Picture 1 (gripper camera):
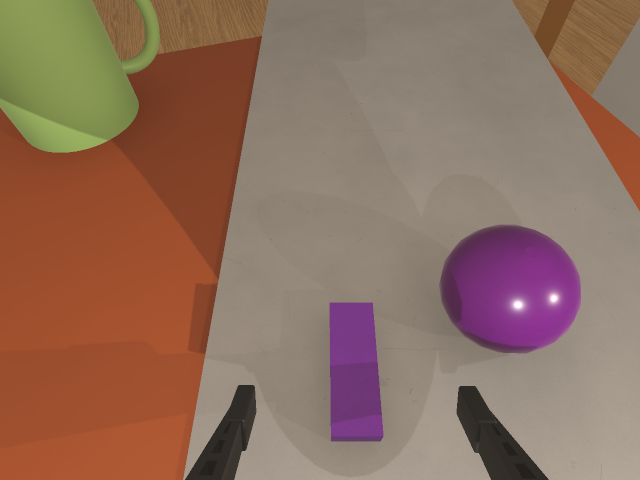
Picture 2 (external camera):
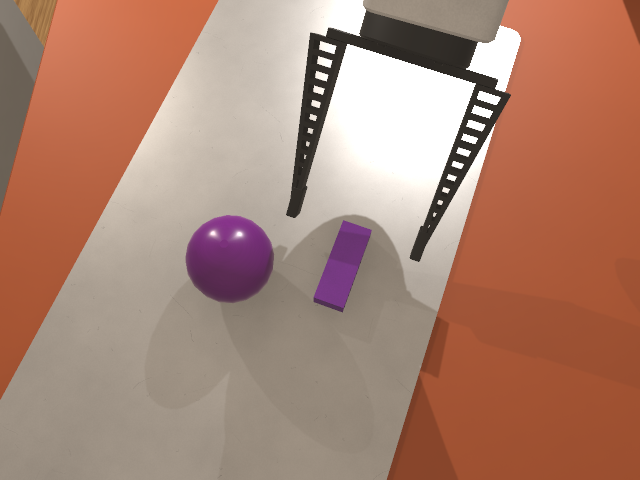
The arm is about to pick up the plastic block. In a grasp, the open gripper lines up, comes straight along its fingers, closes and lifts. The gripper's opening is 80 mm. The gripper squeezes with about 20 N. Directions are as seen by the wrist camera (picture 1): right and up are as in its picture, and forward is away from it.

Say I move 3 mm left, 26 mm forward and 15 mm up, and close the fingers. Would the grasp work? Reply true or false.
true
